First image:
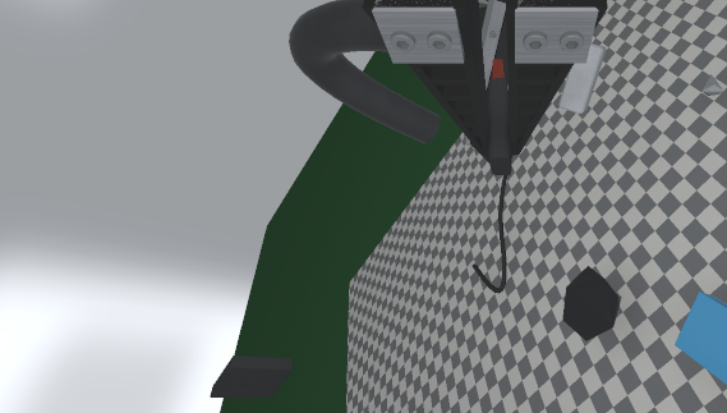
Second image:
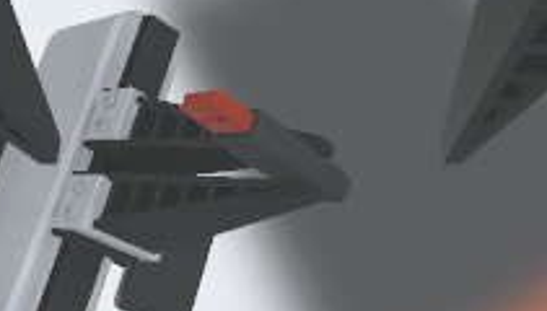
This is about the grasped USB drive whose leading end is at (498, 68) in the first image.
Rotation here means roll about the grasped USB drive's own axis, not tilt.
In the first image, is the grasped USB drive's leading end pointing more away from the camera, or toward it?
away

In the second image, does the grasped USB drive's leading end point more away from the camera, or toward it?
toward

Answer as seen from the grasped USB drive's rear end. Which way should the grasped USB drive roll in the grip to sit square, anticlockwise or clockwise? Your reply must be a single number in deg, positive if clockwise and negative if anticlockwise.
1.5
